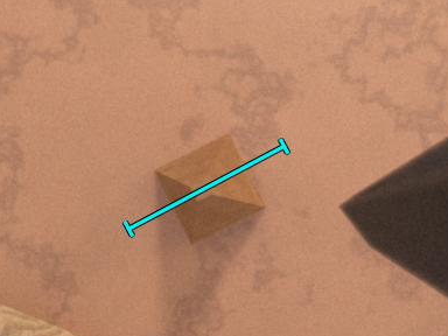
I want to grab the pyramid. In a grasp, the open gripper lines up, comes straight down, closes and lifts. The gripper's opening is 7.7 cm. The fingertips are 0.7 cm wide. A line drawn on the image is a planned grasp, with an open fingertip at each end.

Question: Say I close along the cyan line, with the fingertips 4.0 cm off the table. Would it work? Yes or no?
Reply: Yes
